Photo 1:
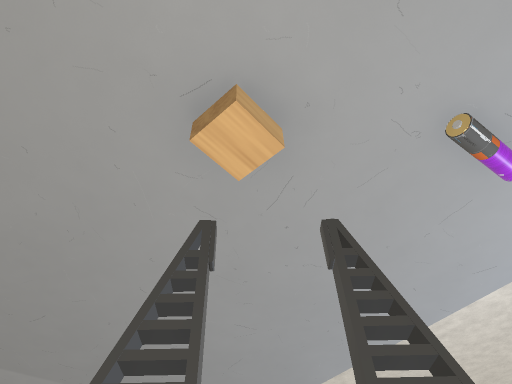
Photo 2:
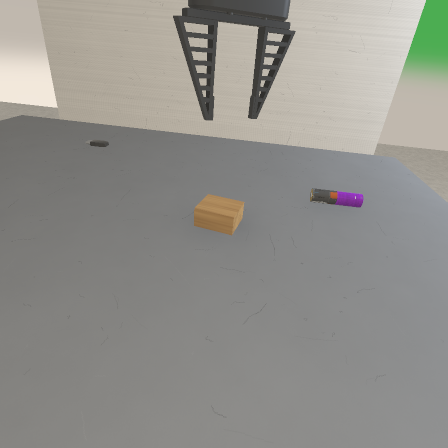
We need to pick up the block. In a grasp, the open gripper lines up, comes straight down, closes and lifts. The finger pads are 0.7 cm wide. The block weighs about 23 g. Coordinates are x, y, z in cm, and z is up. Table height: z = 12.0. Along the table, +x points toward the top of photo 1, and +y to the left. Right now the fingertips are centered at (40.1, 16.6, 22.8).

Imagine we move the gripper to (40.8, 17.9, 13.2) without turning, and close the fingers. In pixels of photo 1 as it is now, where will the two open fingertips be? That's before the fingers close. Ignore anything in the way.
(201, 102) and (274, 101)

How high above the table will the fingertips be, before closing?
1.2 cm

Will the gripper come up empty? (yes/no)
yes
